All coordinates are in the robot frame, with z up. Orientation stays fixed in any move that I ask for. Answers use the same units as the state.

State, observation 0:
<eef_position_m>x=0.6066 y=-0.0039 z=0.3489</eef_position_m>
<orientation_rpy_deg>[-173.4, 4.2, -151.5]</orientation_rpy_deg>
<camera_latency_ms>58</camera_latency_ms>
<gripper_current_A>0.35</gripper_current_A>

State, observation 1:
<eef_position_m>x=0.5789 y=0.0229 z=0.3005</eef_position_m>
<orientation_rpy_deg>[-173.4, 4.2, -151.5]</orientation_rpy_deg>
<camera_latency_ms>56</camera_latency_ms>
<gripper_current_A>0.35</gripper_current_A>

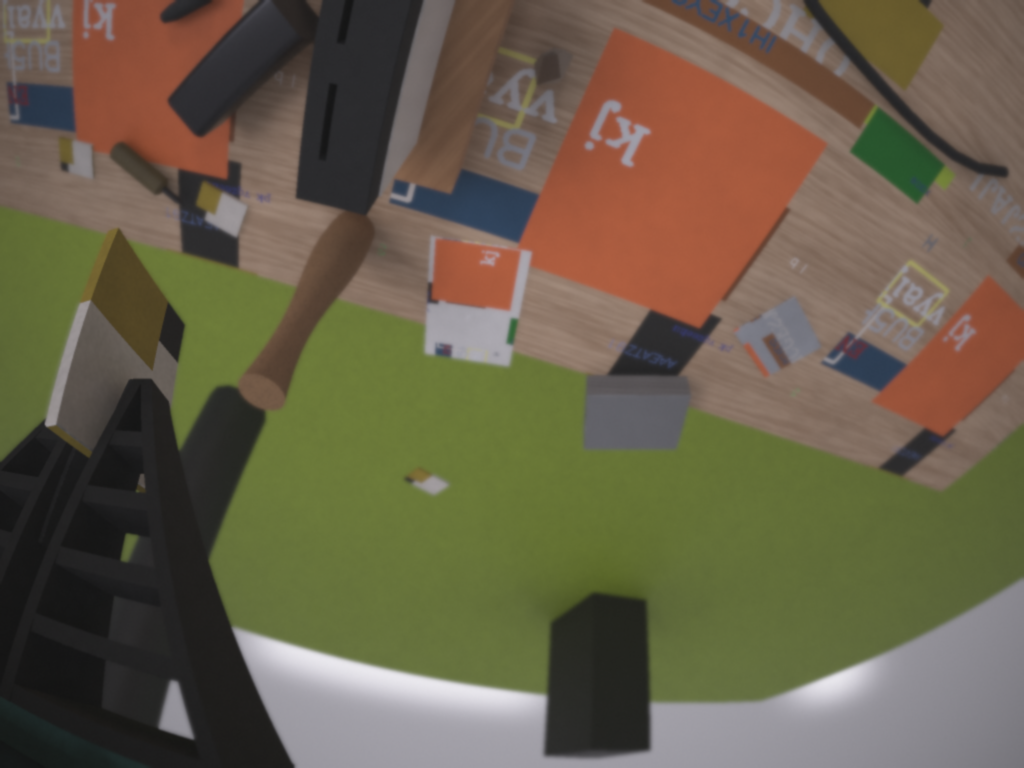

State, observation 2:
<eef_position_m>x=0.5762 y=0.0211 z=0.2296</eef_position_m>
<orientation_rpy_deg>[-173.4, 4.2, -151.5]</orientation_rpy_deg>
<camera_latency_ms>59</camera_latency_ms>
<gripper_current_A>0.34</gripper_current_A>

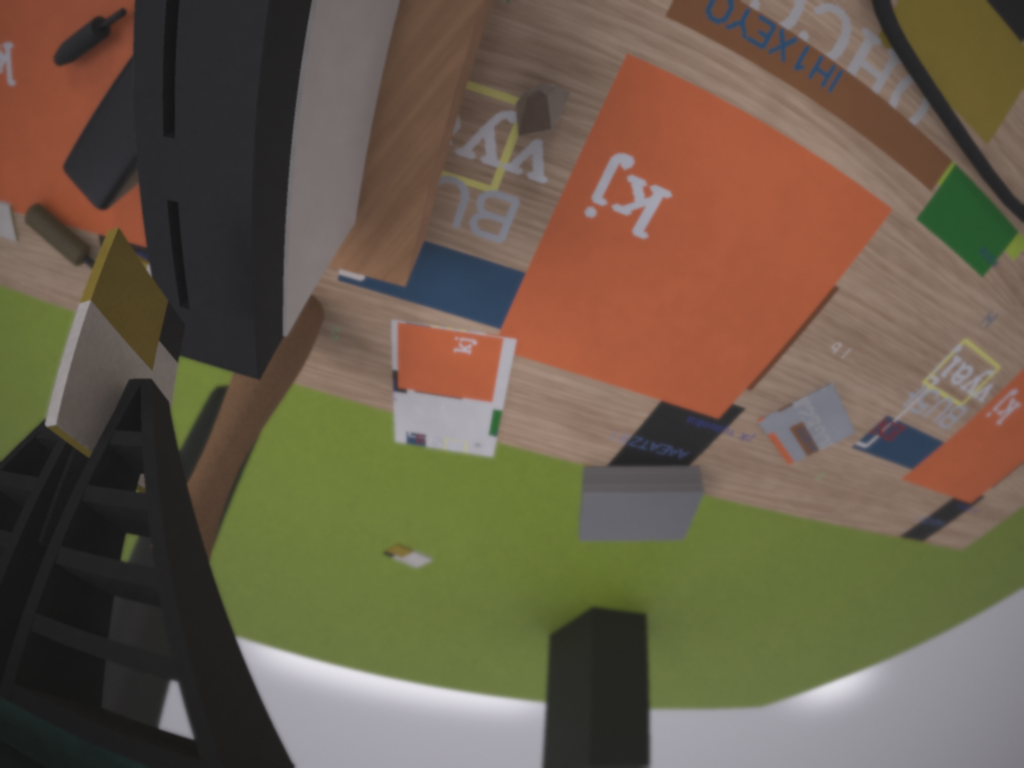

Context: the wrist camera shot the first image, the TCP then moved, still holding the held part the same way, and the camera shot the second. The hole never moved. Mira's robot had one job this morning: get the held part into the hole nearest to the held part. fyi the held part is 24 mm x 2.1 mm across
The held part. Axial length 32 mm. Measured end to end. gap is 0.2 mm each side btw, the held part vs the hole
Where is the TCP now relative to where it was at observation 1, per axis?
x=-0.0027 y=-0.0018 z=-0.0709
